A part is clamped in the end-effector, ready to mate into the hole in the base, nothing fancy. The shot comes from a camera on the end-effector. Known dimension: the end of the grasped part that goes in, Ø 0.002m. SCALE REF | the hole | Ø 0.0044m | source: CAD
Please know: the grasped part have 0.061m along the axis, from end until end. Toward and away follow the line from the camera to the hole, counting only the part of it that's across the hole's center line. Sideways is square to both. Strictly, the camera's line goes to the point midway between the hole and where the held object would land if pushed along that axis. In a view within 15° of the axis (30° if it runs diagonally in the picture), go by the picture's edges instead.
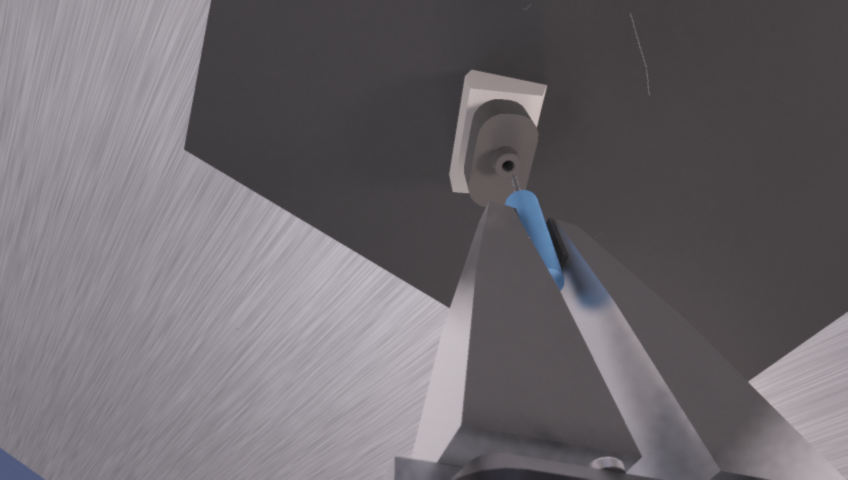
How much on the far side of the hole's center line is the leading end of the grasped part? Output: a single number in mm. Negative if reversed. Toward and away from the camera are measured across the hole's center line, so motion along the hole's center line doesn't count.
0.5

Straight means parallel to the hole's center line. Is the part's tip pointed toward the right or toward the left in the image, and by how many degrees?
Toward the right, 3.5°

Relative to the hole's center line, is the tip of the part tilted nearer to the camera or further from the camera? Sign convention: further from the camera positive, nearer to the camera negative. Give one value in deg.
-0.9

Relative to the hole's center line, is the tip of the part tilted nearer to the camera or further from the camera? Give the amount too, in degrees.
0.9° nearer

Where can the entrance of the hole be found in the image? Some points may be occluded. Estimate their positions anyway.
(508, 166)

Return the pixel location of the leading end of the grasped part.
(512, 173)

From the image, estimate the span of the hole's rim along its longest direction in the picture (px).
12

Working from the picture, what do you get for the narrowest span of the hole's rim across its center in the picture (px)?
11

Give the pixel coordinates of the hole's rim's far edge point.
(510, 171)

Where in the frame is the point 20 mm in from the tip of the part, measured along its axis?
(521, 204)

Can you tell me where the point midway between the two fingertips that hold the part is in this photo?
(527, 220)

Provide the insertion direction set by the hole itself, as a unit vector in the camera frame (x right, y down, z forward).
[-0.05, -0.56, 0.83]

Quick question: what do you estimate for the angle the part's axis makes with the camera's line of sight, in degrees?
30.0

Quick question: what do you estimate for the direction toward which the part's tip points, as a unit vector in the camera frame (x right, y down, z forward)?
[-0.01, -0.59, 0.81]

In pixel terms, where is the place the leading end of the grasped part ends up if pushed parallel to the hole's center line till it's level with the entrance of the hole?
(509, 167)

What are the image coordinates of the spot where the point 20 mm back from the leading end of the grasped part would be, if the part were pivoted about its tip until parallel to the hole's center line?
(524, 201)
